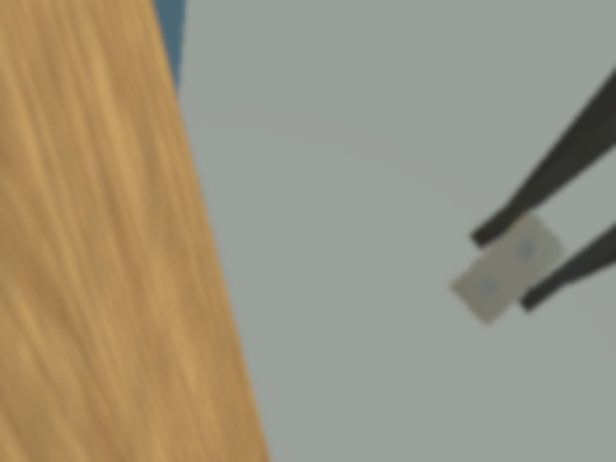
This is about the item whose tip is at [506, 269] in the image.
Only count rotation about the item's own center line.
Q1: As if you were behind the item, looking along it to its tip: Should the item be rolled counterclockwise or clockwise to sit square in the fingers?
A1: Counterclockwise

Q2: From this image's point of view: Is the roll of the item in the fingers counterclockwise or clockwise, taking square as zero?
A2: Counterclockwise

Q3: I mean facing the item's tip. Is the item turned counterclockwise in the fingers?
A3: Yes
